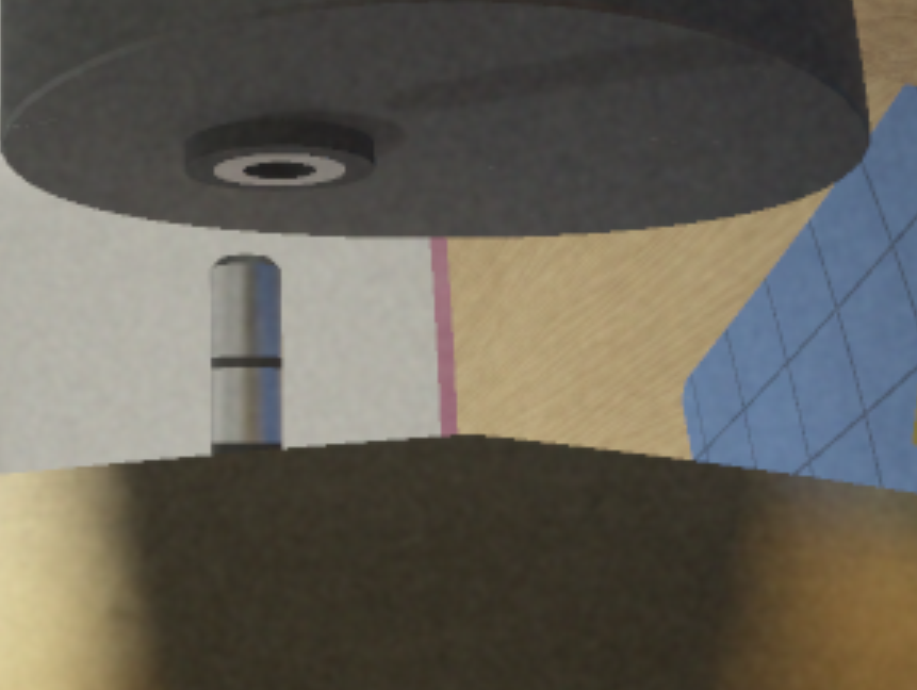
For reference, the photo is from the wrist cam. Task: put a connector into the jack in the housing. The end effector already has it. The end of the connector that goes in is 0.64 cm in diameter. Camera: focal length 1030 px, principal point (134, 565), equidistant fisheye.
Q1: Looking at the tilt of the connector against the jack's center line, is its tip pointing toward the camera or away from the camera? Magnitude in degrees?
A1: 0 deg

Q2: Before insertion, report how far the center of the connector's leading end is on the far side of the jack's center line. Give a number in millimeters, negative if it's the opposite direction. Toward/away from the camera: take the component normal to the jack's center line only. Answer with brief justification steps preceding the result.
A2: Tip at (245, 258), jack at (279, 170)
Gap along the axis ≈ 8.6 mm
Pushed straight in, it lands at (243, 165)
Its miss has a component of 5.2 px toward the camera
Scale that way ≈ 2.62 px/mm
Offset = 5.2 / 2.62 = 2.0 mm
Answer: -2.0
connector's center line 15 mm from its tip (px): (247, 425)
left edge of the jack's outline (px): (242, 170)
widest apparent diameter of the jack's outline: 74 px
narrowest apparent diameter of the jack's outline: 18 px
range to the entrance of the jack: 9.7 cm
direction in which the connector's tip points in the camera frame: [-0.01, -0.99, -0.14]
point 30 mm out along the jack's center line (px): (283, 495)
